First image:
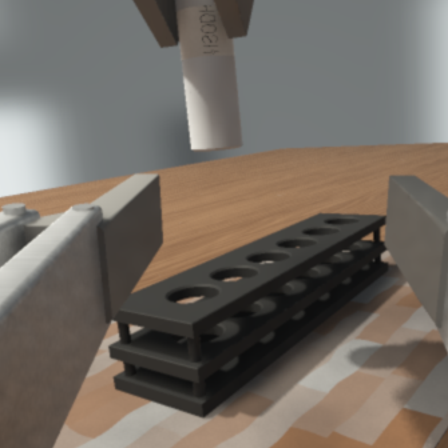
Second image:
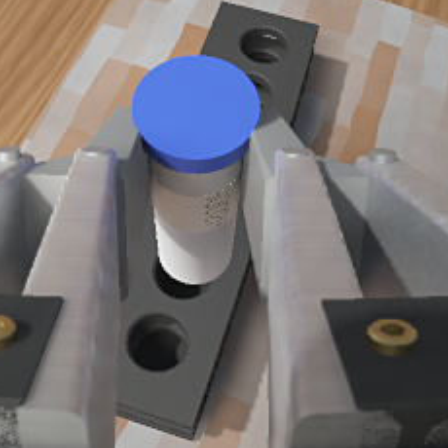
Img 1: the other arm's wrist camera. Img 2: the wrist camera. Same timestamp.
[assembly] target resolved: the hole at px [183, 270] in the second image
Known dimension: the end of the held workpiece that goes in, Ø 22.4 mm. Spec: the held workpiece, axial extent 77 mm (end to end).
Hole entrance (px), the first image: (234, 272)
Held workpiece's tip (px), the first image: (217, 149)
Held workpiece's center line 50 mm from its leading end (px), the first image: (205, 29)
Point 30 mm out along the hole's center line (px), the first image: (228, 214)
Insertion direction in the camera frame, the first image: [0.09, 0.97, 0.21]
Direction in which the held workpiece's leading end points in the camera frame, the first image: [0.09, 0.97, 0.21]
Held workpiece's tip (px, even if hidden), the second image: (195, 251)
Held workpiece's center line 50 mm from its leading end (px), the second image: (195, 169)
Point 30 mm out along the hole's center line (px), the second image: (182, 240)
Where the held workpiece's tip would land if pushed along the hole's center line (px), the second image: (194, 314)
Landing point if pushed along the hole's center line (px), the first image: (231, 285)
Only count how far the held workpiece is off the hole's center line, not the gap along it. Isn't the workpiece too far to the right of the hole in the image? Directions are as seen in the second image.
Yes
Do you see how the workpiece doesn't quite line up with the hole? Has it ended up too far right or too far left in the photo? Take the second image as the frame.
It's ended up too far right.
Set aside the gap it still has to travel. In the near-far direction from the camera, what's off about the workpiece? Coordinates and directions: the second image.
It's too near the camera.
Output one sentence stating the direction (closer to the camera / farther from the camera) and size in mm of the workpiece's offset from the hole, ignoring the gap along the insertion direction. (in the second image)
The workpiece is 18.5 mm closer to the camera.
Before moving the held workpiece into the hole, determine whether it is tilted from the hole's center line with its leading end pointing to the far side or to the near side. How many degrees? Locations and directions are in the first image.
0 degrees
